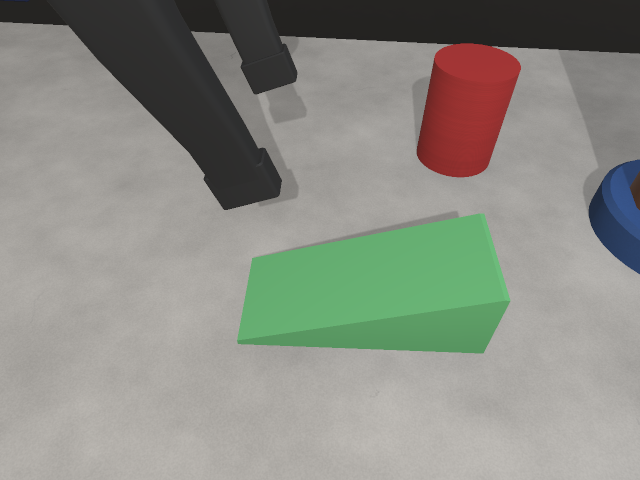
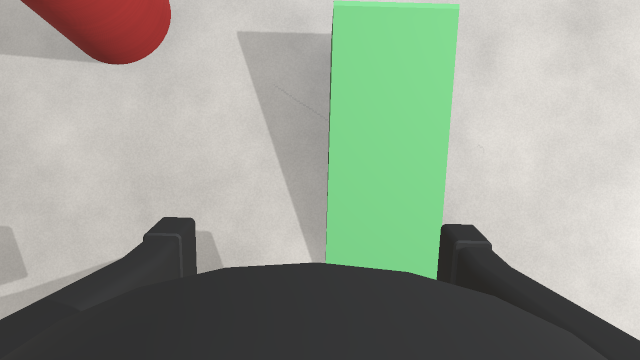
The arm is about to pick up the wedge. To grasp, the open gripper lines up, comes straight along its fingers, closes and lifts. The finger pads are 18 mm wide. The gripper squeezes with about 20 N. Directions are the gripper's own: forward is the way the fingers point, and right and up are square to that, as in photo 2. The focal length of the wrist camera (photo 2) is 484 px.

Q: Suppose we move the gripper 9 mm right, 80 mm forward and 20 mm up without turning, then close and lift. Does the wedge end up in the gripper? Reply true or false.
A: false
